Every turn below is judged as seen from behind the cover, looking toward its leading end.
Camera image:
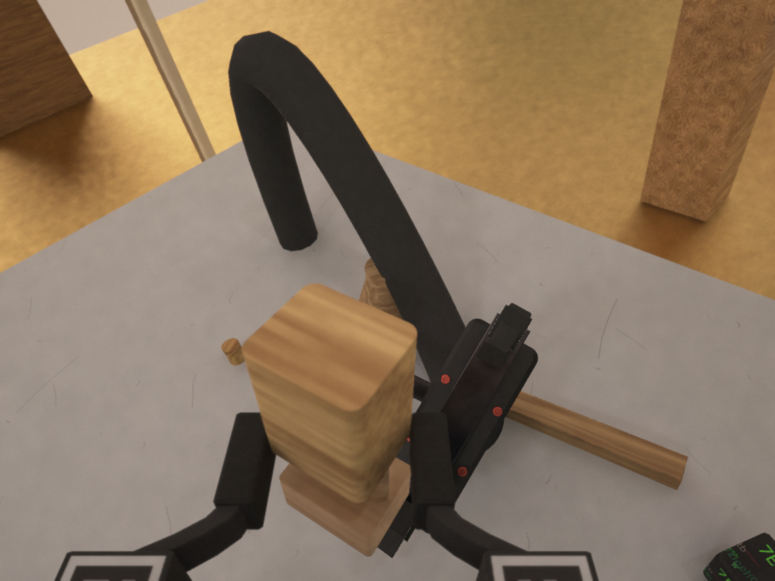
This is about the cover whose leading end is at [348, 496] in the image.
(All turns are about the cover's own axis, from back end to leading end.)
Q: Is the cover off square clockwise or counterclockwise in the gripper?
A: clockwise
